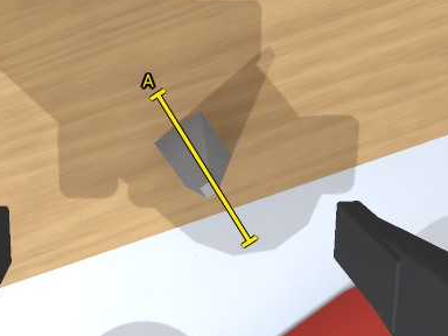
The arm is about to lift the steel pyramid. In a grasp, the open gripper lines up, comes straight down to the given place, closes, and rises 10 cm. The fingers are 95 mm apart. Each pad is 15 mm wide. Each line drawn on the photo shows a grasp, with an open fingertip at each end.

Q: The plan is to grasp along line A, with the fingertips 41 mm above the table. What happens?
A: It's held firmly, and lifts cleanly.
